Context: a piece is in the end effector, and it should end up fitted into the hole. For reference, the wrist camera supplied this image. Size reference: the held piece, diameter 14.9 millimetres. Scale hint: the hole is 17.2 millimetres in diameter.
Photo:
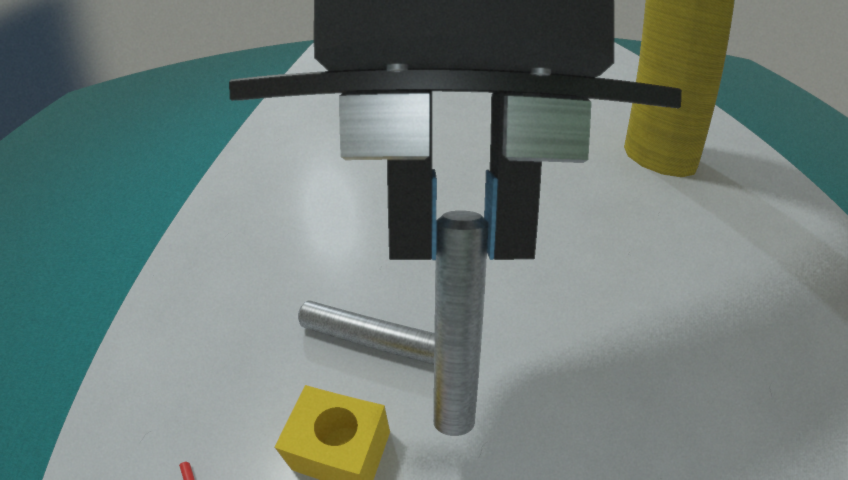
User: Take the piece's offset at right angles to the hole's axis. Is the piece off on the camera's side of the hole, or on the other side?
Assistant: the camera's side

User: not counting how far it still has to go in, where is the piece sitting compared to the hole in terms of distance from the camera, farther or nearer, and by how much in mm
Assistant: nearer, 12 mm

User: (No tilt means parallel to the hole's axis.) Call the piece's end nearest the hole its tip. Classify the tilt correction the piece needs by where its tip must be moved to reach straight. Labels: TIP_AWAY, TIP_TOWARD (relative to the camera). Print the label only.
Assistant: TIP_AWAY

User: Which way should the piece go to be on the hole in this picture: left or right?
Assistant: left

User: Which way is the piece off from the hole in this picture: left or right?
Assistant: right

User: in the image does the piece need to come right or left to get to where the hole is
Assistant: left

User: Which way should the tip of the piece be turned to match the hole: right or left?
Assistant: Right
